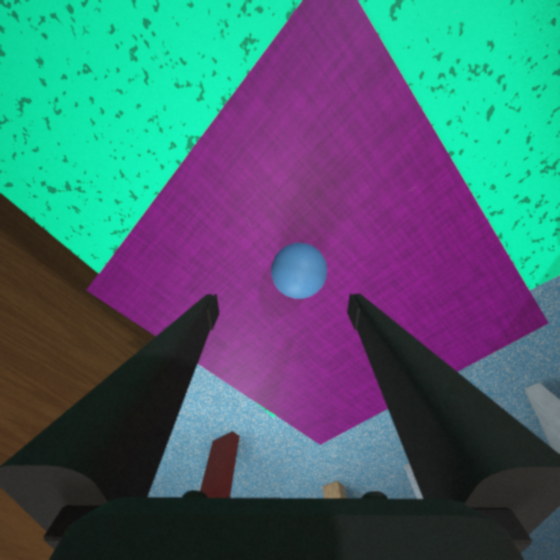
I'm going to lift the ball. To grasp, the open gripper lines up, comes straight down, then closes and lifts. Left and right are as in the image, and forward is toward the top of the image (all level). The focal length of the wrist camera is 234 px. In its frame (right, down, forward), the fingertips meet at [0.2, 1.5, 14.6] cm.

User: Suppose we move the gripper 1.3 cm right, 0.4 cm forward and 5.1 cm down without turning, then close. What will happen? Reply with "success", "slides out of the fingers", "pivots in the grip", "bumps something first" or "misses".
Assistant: success

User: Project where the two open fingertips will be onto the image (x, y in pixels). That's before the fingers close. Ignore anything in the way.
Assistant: [249, 266] and [349, 266]

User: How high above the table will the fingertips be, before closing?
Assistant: 2.8 cm

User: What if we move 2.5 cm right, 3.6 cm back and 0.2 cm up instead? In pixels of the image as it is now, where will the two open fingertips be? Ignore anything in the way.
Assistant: [259, 351] and [378, 351]

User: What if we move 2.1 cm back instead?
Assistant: [222, 331] and [343, 330]

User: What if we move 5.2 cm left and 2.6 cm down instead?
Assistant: [155, 284] and [266, 284]

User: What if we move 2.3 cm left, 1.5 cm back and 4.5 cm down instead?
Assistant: [206, 290] and [304, 289]

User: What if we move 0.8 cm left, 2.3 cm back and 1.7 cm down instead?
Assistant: [216, 318] and [326, 318]

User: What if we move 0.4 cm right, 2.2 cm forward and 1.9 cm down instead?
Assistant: [228, 260] and [351, 259]

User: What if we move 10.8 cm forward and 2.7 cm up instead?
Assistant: [160, 63] and [411, 59]
